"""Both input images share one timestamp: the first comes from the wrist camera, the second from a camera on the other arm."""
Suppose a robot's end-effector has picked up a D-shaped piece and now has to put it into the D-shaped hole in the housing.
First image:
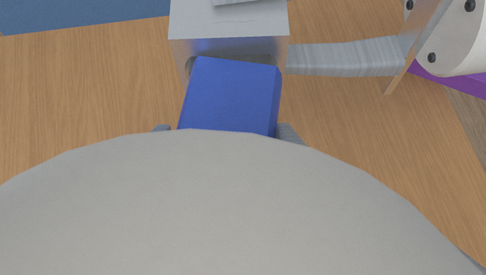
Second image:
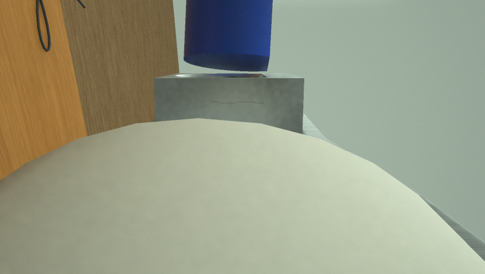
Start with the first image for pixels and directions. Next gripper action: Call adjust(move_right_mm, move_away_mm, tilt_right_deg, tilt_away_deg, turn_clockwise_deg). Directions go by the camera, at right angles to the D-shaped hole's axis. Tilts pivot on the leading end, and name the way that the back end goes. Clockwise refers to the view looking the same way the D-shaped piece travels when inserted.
adjust(-2.2, 2.5, 10, 3, -3)
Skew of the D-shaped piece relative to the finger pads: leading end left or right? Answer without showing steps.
right
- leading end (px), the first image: (237, 77)
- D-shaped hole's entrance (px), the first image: (231, 72)
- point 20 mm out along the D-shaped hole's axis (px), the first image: (232, 114)
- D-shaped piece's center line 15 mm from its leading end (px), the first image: (231, 107)
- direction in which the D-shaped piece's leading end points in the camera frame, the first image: [0.15, -0.88, 0.45]
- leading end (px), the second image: (237, 63)
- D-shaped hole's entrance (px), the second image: (231, 75)
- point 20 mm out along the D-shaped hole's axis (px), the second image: (230, 16)
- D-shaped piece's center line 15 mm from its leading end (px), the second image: (239, 20)
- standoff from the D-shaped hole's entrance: 4 mm
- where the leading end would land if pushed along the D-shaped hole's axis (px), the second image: (237, 75)
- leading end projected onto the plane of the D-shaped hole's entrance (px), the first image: (237, 68)
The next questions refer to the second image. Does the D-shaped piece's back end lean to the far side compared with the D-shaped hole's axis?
yes
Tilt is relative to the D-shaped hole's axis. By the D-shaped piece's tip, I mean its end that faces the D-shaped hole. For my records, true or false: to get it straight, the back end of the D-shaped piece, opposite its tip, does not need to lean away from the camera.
True
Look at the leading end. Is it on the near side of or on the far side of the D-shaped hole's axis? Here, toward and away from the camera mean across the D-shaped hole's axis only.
near side
